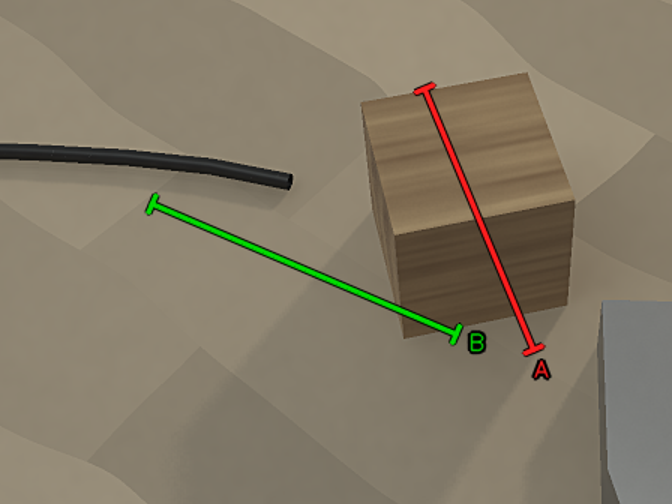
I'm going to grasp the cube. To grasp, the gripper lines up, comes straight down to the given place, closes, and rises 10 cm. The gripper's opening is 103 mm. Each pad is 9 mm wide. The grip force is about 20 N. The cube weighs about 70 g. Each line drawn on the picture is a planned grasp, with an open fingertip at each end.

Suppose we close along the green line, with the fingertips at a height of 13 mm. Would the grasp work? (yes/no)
no
